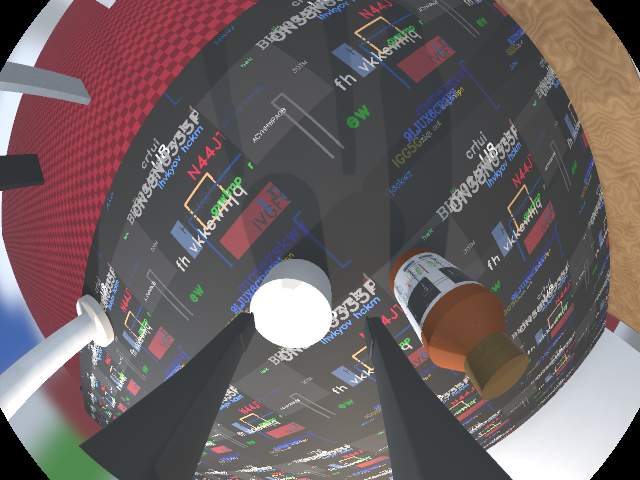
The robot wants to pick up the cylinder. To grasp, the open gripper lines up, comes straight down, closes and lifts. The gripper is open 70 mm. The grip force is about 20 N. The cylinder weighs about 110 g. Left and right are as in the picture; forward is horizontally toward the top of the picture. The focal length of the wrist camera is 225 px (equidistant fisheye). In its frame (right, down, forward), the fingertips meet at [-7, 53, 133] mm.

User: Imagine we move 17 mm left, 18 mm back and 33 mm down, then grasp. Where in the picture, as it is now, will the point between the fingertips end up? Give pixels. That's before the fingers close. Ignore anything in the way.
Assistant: [290, 319]

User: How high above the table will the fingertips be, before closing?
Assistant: 26 mm

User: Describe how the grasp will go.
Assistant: It's held firmly, and lifts cleanly.

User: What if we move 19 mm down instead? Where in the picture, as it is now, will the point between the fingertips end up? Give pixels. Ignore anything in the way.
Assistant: [310, 309]

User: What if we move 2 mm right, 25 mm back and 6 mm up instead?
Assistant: [311, 359]

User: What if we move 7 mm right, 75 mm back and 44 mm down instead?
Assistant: [321, 361]
